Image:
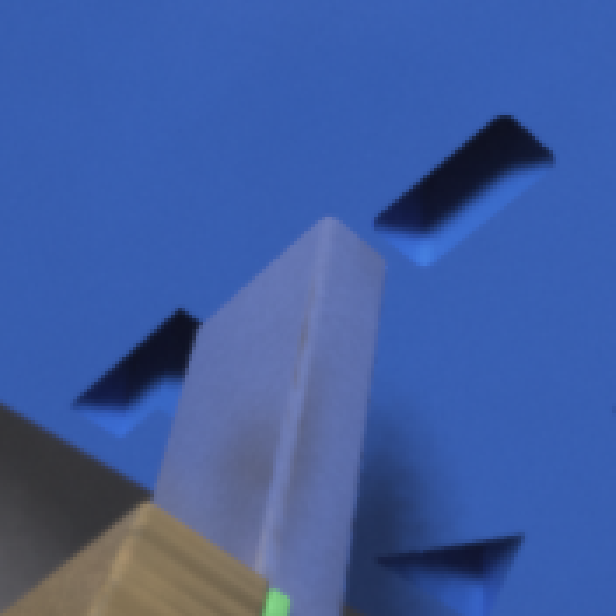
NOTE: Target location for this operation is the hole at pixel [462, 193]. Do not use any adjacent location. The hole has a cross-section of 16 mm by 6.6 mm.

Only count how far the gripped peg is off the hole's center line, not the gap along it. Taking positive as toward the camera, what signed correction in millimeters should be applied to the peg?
-0.7 mm
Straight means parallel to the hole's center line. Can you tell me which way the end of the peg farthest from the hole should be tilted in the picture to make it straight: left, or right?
Right
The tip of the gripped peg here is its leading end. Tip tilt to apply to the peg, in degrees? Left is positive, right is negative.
+2°
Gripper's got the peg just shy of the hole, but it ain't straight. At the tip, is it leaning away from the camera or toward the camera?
Away
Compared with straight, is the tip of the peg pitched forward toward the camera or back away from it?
The tip is pitched back away from the camera.
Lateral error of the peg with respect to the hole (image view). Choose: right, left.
Left
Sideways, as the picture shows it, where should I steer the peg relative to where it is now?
Further right
